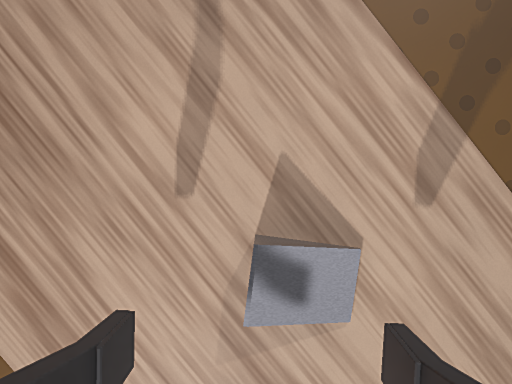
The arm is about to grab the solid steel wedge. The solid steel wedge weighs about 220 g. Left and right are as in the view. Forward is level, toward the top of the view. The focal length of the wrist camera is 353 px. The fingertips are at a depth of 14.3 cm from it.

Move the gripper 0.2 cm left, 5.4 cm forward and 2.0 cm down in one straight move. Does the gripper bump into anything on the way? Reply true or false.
false
